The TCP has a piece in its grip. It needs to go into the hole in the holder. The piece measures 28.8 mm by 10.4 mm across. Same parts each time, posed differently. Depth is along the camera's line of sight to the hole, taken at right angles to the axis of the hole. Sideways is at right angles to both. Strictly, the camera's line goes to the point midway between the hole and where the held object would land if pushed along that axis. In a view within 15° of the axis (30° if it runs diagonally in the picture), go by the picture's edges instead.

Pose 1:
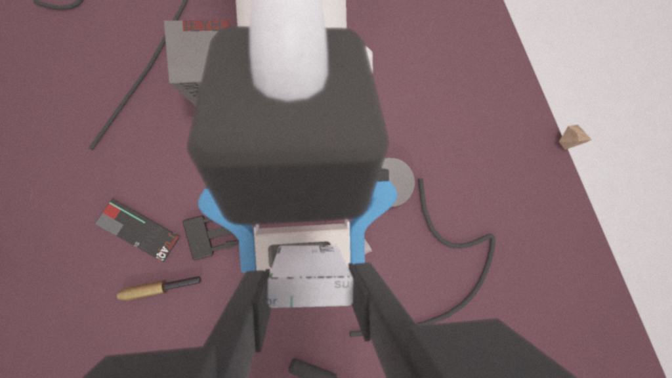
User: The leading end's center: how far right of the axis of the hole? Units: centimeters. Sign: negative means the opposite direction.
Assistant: 0.40
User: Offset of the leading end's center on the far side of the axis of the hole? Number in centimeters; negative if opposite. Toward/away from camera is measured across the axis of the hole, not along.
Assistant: 0.07
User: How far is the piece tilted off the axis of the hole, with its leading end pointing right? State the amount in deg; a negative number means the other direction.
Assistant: 0
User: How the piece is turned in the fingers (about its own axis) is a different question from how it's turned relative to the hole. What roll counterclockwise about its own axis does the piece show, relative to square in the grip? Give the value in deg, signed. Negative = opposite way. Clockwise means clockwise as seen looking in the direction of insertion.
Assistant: -3
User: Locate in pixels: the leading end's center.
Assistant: [308, 256]
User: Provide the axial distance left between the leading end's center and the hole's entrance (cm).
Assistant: 0.05 cm

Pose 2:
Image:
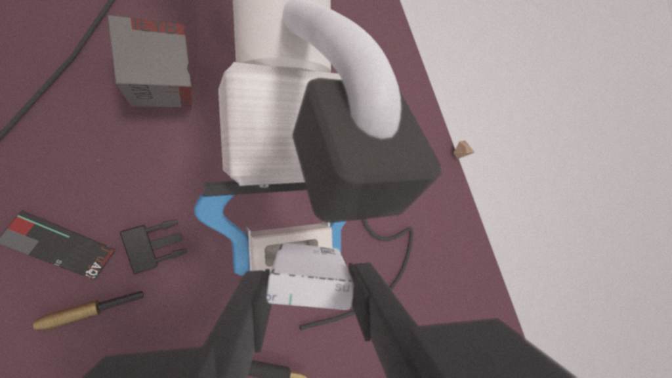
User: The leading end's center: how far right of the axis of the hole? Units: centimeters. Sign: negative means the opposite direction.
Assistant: 0.13
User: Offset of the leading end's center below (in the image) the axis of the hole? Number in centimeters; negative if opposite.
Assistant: -0.34
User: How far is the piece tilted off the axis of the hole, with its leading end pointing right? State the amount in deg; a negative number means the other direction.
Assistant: 18
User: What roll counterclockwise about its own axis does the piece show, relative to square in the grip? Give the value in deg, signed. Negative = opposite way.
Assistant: -10
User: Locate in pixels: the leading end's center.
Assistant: [308, 256]
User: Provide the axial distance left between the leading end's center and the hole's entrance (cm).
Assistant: 2.24 cm

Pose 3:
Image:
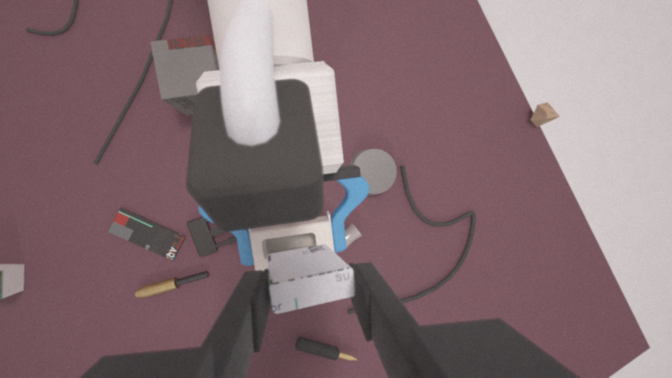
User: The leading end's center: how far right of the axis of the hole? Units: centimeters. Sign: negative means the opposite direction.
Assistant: 0.53
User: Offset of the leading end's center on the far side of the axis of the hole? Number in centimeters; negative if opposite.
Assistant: -0.15
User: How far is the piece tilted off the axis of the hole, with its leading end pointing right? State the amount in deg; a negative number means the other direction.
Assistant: -7
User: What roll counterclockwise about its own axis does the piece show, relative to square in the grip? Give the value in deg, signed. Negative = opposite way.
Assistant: 5
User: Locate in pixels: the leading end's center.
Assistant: [298, 259]
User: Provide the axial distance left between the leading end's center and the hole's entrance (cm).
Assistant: 2.64 cm

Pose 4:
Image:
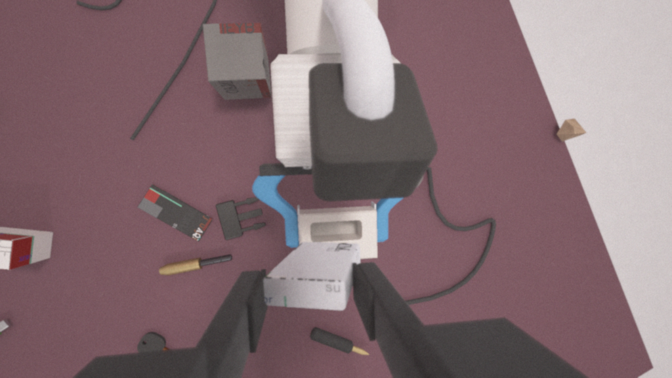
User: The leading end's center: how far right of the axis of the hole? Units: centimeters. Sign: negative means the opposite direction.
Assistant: -0.71
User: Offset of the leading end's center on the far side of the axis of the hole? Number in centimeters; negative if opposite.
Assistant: 0.06
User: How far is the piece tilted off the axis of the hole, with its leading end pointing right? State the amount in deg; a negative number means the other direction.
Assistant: 17
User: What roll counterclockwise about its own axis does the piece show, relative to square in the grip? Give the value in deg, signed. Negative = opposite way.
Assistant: 0
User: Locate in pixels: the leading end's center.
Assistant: [330, 252]
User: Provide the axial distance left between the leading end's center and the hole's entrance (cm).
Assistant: 3.02 cm
